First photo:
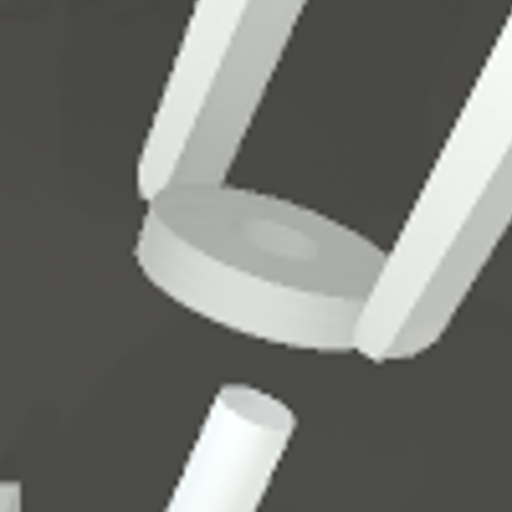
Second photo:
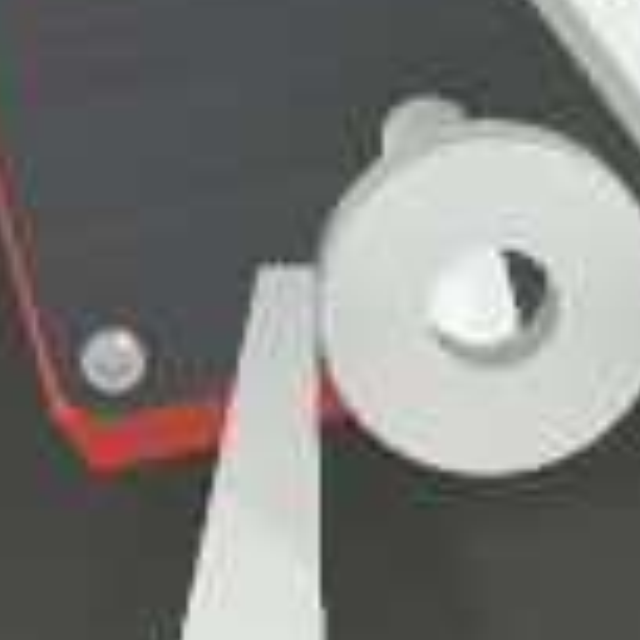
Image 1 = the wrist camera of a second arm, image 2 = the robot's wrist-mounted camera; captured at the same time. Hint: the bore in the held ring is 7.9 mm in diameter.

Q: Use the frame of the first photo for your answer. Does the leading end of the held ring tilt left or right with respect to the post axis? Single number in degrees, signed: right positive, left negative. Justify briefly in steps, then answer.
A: Leading end at [259, 289]
10 mm back along its center line: [298, 179]
If it were straight, that would be at [307, 181]
The difference has a component of 9.2 px left
At about 12.42 px/mm, that's 9.2 / 12.42 = 0.7 mm
Its tail end leans asin(0.7 / 10) = 4° that way, so its leading end points right
So: +4
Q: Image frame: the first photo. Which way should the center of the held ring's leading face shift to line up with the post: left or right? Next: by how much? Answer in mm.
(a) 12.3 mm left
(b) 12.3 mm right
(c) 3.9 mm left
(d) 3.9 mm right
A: d
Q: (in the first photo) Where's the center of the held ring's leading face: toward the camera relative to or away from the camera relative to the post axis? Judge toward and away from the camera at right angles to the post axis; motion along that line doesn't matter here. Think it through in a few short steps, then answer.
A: The first photo: leading end at [259, 289], post at [257, 407]
The second photo: leading end at [483, 284], post at [464, 325]
Let g be the gap along the axis, d the offset away from the first photo's camera, and s the offset to the right in the first photo
s ≈ -3.9 mm
In the first photo it looks 9.0 mm out along the axis: 0.92 g + 0.38 d + 0.01 s = 9.0
In the second photo it looks -2.2 mm out along the axis: 0.39 g + 0.88 d + 0.27 s = -2.2
Solving: g = 12.7 mm, d = -6.9 mm
So: Toward
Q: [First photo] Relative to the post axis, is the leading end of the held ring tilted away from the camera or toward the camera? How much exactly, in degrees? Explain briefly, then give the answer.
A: If it were straight, the held ring would be seen about 71° from end-on
It's seen about 70° from end-on
Its tail end leans 71 - 70 = 1° toward the camera, so its leading end points away from the camera
So: 1° away
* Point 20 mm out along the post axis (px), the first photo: [346, 209]
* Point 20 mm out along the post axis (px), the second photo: [491, 452]
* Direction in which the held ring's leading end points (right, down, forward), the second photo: [-0.08, -0.24, 0.97]
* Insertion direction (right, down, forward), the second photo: [-0.02, -0.29, 0.96]
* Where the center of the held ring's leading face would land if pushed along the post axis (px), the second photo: [467, 214]
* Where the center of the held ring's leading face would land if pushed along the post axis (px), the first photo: [203, 417]
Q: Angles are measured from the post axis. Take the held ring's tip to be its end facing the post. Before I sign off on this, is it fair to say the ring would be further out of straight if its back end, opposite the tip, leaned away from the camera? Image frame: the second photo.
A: No
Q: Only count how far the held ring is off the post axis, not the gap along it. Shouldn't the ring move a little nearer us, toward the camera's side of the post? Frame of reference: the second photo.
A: No
